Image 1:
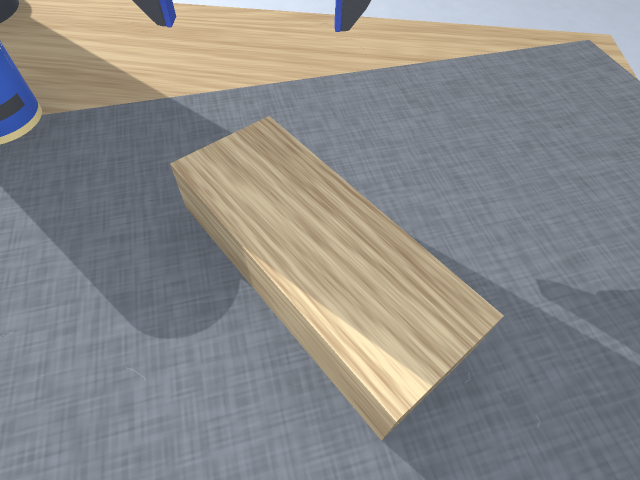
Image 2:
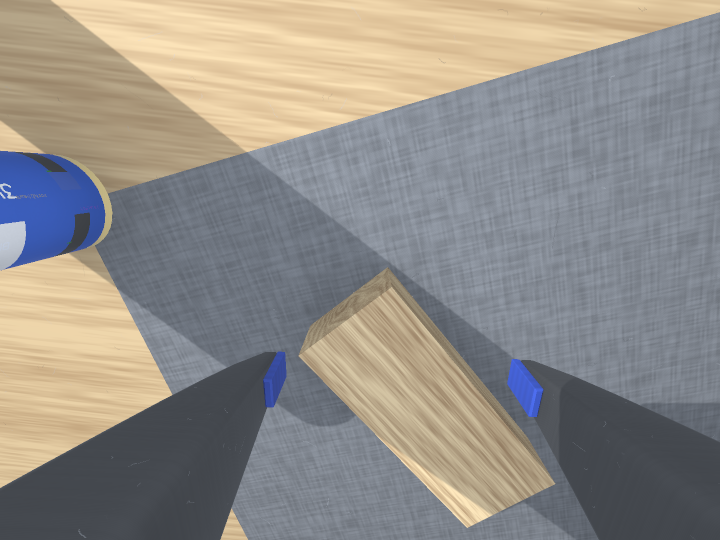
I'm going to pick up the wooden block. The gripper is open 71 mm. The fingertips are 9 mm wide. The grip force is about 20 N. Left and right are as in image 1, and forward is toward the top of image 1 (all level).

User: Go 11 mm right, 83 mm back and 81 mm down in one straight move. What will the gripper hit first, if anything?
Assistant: The wooden block
